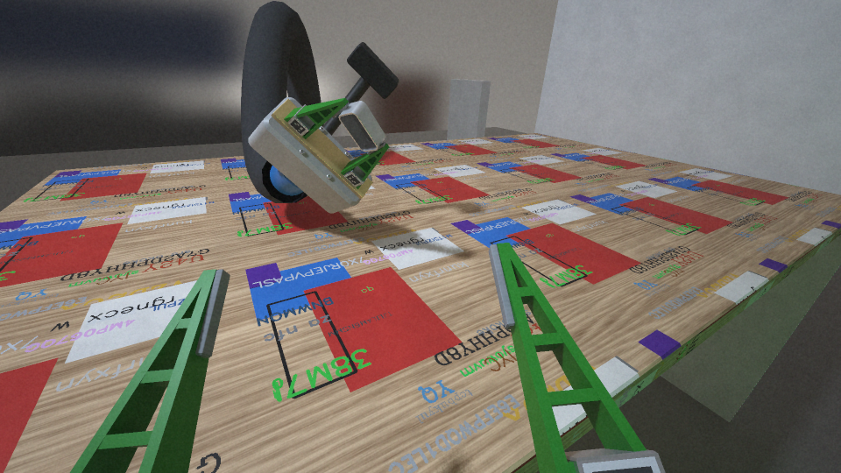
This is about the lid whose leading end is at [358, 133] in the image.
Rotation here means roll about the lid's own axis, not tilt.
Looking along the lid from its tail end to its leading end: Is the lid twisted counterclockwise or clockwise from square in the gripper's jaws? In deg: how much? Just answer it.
counterclockwise, 16 deg
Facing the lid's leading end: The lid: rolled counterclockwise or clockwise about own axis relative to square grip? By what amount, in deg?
clockwise, 16 deg
